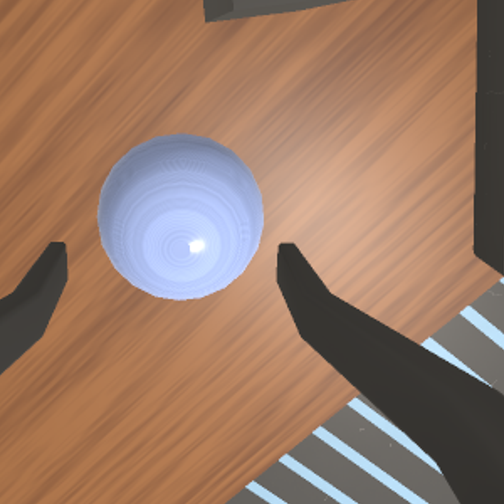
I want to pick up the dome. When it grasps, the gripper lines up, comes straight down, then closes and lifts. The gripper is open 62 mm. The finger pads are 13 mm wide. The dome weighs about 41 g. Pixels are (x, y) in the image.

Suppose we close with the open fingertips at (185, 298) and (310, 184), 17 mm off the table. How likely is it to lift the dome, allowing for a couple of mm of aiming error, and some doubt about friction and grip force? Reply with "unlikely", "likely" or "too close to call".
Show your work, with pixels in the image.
Way in: a finger hits the dome at (172, 295).
Answer: unlikely
